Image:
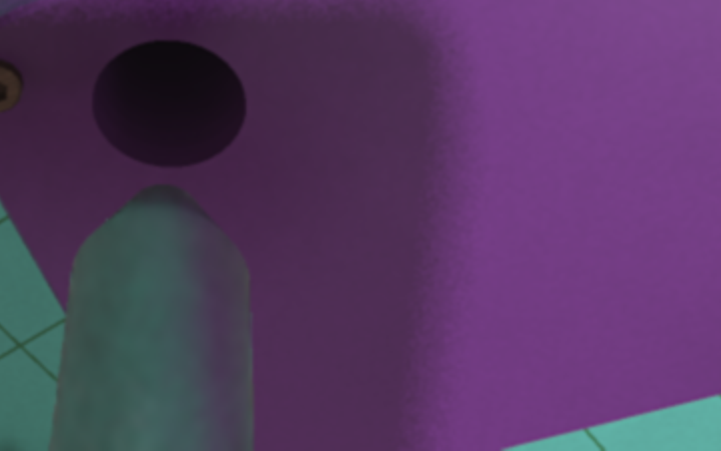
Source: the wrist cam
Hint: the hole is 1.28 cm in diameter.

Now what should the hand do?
It's lined up and straight, so guide it straight in.
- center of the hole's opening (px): (168, 105)
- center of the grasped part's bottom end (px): (163, 211)
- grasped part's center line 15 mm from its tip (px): (156, 361)
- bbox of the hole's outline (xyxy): [91, 39, 246, 167]
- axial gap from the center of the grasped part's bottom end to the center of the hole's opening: 13 mm
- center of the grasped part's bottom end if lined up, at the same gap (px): (163, 211)
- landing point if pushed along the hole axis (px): (169, 105)
